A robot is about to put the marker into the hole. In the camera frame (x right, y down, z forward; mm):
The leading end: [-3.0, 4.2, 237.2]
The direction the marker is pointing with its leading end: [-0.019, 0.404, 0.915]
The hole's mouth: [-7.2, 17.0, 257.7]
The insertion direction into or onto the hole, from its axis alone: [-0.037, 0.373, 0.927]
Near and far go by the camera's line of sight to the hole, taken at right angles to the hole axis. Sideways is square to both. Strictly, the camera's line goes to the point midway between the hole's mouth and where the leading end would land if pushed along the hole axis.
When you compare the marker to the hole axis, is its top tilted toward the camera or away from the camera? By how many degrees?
away, 2°
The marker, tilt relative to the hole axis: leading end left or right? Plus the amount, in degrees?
right, 1°
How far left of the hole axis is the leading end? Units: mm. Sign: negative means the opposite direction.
-3.1
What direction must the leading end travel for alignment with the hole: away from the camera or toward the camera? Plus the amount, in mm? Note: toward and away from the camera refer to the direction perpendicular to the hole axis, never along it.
toward, 4.3 mm
